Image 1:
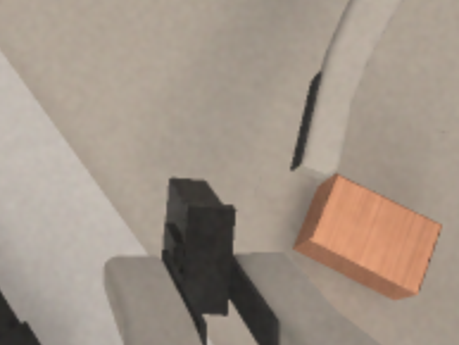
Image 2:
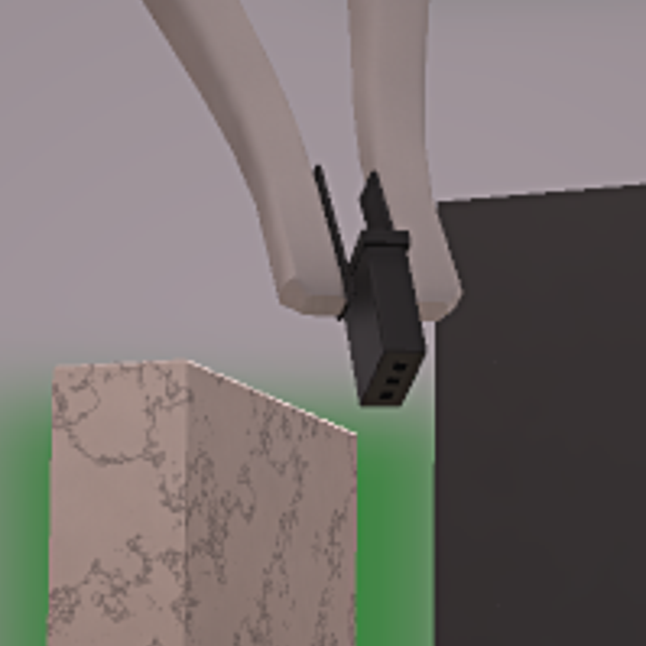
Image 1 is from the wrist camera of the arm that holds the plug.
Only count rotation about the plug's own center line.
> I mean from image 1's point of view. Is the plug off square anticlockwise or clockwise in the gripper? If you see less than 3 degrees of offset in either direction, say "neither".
clockwise

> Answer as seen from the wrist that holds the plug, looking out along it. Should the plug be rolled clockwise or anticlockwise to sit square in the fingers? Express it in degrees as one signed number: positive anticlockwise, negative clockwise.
+6

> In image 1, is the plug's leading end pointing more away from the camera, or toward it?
away
